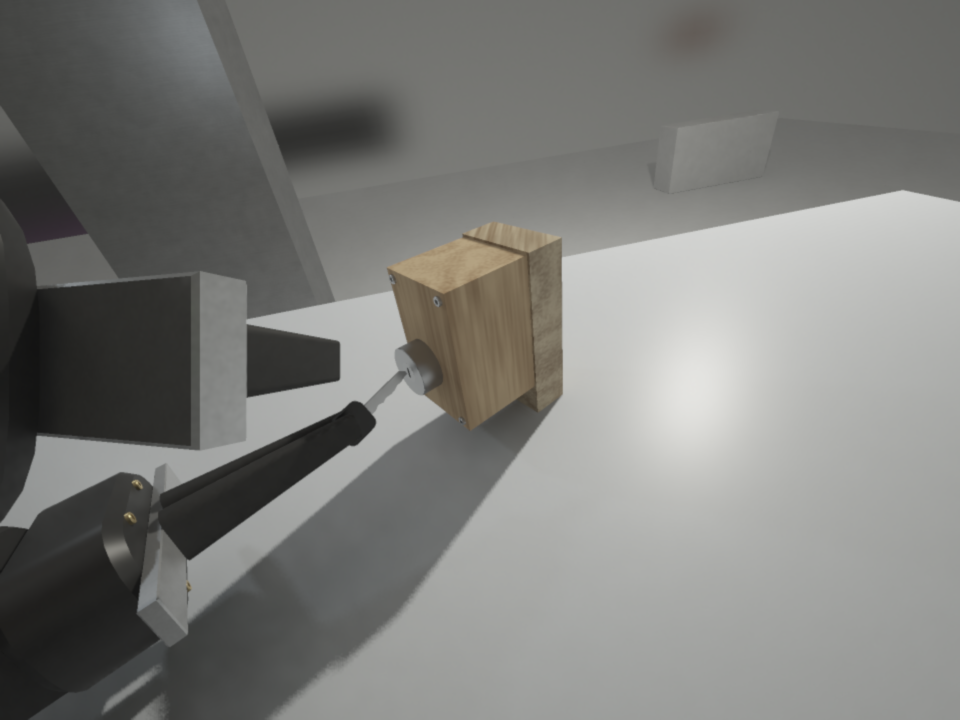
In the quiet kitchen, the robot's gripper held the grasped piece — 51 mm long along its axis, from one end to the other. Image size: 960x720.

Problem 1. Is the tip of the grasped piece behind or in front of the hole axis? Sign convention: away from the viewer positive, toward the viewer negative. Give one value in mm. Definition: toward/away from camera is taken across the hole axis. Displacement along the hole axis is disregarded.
-0.9

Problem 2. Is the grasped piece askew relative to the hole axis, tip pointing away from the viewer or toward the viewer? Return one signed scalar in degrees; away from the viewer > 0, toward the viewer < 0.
1

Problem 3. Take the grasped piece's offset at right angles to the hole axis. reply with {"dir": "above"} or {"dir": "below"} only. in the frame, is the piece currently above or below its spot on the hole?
{"dir": "above"}

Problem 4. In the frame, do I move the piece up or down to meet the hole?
down

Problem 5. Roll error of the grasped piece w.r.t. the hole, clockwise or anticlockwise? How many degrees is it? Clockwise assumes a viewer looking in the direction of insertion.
Unclear from this view: somewhere between 17° clockwise and 23° anticlockwise. I'd look again from closer, or from another side.

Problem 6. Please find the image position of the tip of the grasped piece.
(405, 372)

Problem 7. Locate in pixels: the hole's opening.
(408, 372)

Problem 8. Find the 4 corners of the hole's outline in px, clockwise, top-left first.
(406, 367), (408, 368), (411, 378), (409, 376)

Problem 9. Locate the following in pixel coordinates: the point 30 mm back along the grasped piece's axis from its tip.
(368, 408)

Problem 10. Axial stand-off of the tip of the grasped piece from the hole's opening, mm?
2.0 mm

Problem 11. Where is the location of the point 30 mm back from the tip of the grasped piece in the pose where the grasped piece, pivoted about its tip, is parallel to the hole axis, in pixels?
(359, 397)

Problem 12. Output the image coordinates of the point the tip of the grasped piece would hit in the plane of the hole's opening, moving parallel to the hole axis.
(408, 370)

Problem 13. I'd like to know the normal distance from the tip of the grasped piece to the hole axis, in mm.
1.4 mm
